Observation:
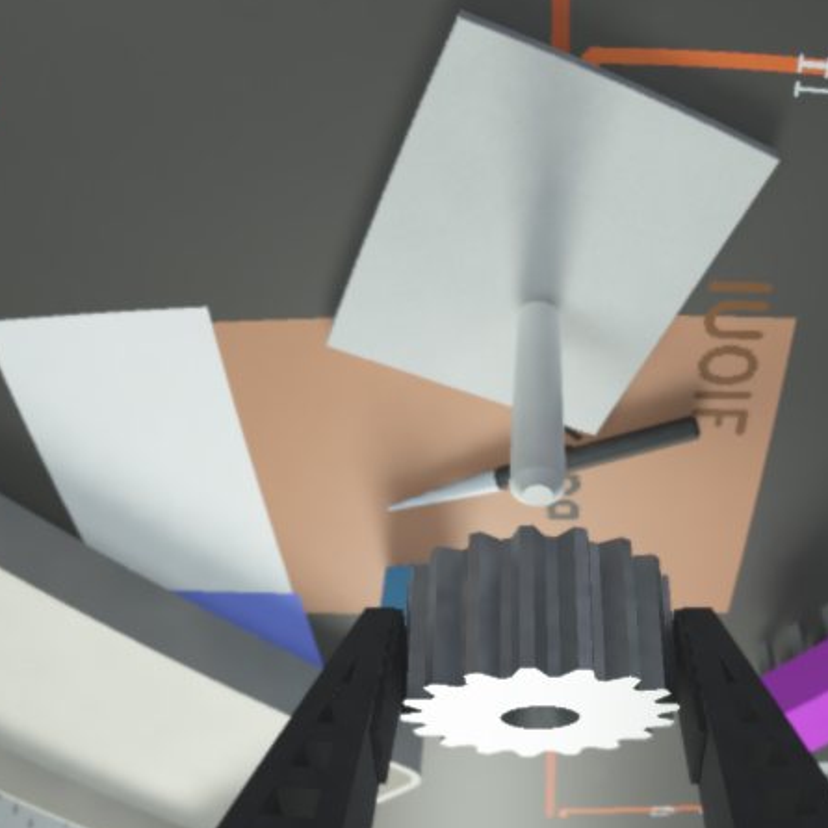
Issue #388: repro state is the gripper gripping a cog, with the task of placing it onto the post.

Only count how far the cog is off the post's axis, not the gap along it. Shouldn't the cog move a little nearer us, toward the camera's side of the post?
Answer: No
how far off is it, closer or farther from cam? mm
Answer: closer, 2.4 mm
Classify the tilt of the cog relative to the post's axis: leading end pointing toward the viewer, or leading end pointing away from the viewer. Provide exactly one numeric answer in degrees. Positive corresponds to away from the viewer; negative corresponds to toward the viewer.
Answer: -11.6
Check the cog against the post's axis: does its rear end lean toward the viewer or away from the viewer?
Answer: away
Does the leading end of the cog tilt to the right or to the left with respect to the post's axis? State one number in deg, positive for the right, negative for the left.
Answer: -0.8
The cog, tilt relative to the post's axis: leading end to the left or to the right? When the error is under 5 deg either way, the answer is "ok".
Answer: ok
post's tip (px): (537, 495)
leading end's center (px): (538, 589)
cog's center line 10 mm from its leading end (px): (539, 657)
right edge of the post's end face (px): (552, 495)
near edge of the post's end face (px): (537, 485)
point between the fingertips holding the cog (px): (538, 636)
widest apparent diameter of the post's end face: 30 px
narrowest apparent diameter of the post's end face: 21 px
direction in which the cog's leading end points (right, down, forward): [-0.01, -0.84, 0.54]
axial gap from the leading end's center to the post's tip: 19.8 mm
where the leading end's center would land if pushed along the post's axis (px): (538, 485)
